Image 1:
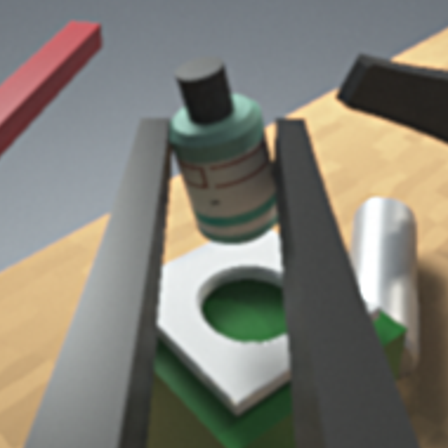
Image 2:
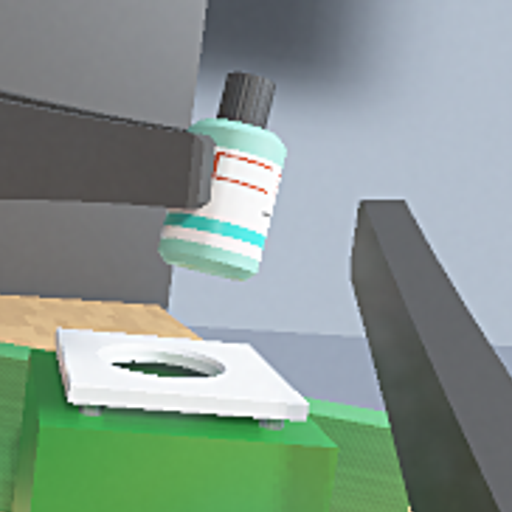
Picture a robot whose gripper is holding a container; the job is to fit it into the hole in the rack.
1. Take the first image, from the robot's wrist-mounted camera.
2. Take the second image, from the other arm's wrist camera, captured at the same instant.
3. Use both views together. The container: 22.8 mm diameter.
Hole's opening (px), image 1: (250, 301)
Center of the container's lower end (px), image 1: (241, 221)
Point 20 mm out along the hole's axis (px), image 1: (252, 243)
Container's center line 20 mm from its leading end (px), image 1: (223, 157)
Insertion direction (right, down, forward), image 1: [0.00, 0.84, 0.54]
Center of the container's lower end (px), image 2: (204, 270)
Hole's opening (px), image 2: (161, 360)
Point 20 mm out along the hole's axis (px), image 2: (172, 274)
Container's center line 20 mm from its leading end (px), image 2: (225, 185)
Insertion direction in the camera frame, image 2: [-0.12, 0.98, 0.15]
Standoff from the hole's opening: 21.9 mm
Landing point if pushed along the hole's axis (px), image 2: (192, 364)
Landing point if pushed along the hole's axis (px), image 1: (239, 285)

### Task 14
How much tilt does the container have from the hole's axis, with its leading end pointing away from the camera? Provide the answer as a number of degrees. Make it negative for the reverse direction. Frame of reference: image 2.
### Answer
-12

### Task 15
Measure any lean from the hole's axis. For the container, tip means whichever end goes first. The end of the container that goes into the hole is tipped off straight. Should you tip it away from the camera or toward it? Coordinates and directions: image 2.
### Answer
away

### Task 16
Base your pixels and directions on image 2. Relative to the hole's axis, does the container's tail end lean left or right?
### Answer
Right

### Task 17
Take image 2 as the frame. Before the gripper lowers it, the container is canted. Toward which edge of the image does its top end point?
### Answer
Right
